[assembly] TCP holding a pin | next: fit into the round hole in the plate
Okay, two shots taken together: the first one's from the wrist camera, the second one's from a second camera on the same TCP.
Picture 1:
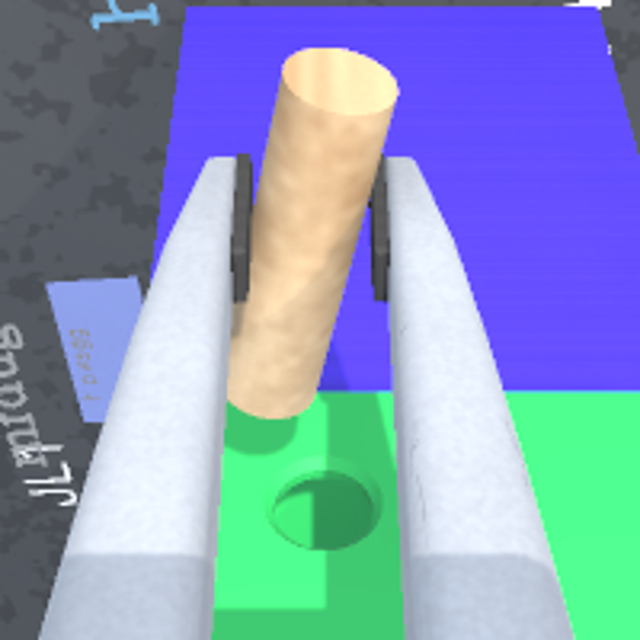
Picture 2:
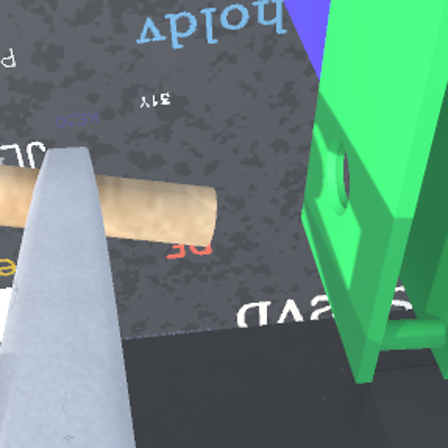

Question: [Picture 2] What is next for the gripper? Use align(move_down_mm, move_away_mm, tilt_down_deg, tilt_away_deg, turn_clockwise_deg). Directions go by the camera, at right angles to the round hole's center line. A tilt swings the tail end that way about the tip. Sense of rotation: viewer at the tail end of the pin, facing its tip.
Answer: align(-5.9, -2.3, 9, 6, 0)
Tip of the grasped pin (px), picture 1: (267, 381)
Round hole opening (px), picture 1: (323, 502)
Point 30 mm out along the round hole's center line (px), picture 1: (323, 316)
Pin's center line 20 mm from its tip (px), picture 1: (301, 239)
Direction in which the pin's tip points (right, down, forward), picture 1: [-0.19, 0.77, 0.60]
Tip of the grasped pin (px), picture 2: (209, 216)
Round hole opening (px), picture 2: (337, 176)
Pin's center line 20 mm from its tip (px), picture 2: (98, 205)
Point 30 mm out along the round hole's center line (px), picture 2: (165, 185)
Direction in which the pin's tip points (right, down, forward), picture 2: [0.99, 0.11, 0.06]
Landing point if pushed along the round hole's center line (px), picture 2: (336, 210)
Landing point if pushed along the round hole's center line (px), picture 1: (271, 516)
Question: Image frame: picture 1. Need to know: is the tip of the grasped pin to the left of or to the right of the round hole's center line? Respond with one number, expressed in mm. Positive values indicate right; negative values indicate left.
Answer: -6.1
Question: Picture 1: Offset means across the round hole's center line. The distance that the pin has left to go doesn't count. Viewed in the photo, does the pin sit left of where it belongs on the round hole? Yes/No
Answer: Yes
